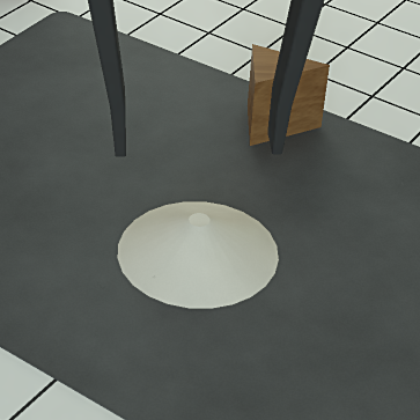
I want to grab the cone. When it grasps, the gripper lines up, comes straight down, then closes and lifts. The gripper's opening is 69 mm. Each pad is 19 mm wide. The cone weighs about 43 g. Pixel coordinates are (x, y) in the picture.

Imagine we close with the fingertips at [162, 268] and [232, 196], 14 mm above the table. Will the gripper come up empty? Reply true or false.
true
